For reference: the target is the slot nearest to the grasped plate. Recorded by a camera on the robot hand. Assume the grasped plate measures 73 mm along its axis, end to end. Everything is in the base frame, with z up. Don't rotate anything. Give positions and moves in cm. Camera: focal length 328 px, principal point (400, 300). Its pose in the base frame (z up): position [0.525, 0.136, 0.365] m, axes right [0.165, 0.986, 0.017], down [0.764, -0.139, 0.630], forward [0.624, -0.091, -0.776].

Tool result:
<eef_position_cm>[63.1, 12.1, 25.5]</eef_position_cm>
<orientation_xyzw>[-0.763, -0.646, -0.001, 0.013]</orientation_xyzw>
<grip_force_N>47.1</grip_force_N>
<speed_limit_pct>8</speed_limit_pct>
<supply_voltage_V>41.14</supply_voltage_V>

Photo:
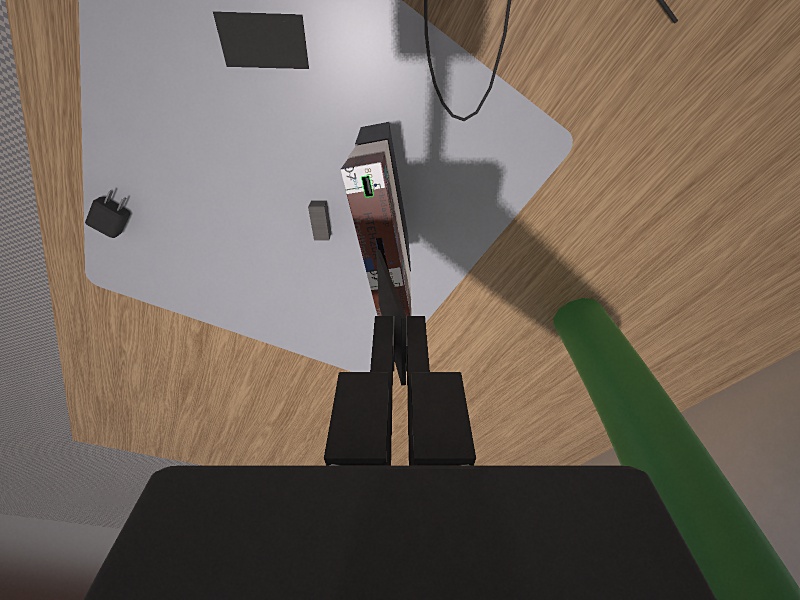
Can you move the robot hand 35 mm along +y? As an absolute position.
[63.1, 15.6, 25.5]
